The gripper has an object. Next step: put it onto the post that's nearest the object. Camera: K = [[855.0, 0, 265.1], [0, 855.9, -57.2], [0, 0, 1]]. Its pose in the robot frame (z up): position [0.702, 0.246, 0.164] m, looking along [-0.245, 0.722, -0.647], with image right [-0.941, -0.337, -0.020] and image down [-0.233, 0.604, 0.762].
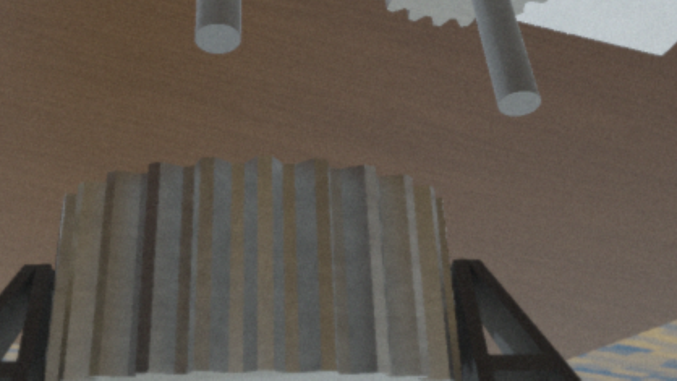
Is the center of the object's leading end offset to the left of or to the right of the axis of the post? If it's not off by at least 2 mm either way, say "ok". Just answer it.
Right
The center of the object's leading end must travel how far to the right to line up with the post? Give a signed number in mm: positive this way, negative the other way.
-5
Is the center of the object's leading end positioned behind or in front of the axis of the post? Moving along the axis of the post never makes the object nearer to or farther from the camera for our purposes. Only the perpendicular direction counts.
Behind
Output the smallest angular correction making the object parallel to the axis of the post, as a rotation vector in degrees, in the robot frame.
[14, 4, 0]
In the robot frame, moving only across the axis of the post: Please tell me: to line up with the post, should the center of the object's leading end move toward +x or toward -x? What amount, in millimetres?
+x, 5 mm
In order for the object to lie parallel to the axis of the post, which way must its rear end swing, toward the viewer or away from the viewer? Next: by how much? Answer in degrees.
Toward, 15 deg
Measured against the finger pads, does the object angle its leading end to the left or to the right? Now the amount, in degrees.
0 deg
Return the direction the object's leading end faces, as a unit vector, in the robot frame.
[0.08, -0.14, -0.99]
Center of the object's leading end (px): [253, 212]
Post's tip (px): [217, 39]
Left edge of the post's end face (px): [194, 38]
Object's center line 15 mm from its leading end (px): [252, 337]
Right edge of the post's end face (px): [240, 39]
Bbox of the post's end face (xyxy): [195, 24, 240, 53]
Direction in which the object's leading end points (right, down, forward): [-0.01, -0.86, 0.52]
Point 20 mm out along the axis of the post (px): [214, 151]
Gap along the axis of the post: 29 mm
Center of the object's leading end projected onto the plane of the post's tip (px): [252, 43]
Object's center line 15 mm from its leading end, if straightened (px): [253, 328]
